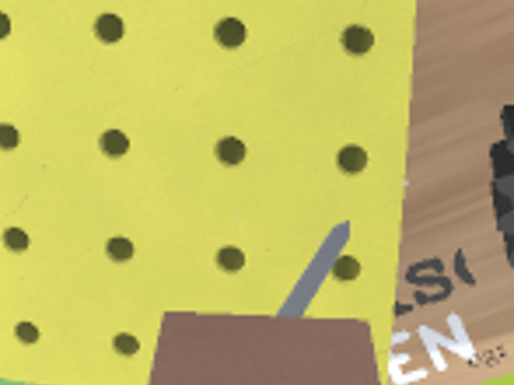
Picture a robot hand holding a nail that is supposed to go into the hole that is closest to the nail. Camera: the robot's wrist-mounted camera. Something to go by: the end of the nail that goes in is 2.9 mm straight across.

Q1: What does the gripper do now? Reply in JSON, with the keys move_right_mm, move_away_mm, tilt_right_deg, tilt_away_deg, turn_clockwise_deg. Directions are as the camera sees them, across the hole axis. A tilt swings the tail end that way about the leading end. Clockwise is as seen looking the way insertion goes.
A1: {"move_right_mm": -1.0, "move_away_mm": 4.2, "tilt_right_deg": 10, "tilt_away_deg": -2, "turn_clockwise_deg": 0}
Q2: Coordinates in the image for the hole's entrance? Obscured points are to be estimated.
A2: (353, 160)
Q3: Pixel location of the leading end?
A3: (347, 221)
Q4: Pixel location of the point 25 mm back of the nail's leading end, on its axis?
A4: (297, 302)
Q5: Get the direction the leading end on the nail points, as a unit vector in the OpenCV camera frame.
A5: [0.34, -0.39, 0.86]
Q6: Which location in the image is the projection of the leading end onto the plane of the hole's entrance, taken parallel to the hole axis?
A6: (362, 140)
